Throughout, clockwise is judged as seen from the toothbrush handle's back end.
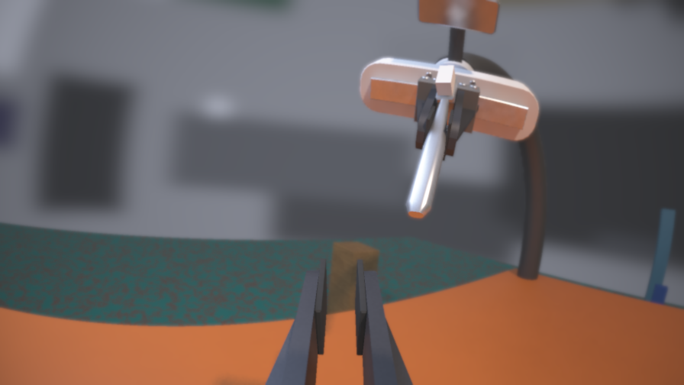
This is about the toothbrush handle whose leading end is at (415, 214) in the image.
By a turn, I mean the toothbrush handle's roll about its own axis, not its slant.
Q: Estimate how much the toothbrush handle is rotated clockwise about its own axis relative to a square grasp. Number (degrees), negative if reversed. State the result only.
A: 13
